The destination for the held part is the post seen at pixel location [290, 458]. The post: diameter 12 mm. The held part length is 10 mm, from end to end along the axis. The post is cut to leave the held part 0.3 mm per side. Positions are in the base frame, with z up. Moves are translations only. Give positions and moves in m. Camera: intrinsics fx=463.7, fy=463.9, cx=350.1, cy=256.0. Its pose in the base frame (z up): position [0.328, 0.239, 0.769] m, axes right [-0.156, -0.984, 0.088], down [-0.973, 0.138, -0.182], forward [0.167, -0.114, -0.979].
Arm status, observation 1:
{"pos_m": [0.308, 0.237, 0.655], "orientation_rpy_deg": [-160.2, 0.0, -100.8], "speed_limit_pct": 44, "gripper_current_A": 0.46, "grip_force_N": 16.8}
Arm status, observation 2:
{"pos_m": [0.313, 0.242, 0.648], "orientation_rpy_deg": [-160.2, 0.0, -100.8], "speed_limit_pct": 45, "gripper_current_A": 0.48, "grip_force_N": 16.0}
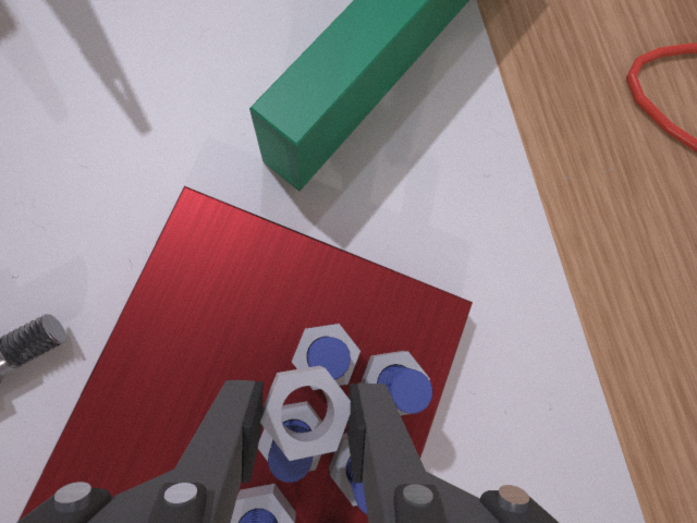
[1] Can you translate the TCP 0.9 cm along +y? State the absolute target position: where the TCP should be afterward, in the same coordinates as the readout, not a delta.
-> [0.313, 0.251, 0.648]
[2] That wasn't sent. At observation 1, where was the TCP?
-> [0.308, 0.237, 0.655]
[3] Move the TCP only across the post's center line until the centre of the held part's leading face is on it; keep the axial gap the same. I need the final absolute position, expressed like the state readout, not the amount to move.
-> [0.300, 0.247, 0.648]
